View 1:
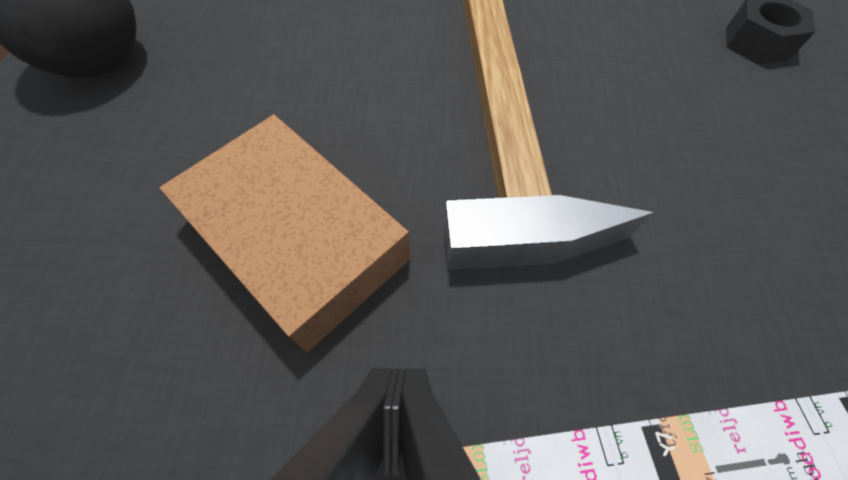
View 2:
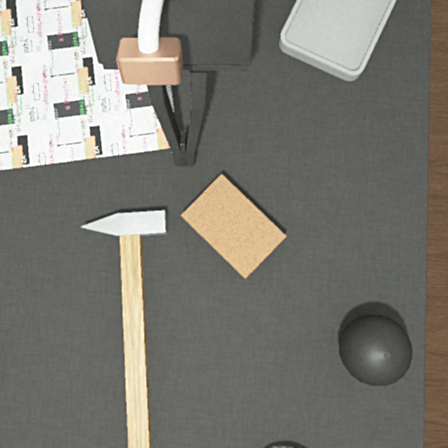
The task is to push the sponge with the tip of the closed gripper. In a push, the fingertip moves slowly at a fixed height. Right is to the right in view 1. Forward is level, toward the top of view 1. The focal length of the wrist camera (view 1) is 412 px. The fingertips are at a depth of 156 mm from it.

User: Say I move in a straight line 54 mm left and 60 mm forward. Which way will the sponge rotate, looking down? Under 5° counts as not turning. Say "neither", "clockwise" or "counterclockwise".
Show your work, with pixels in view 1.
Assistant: The push goes from [398, 396] to [280, 253].
In view 1, it goes mostly up.
The center of mass is at [289, 224].
The push's line passes left of the center of mass.
Pushing up, left of the center of mass, turns it clockwise.
Answer: clockwise
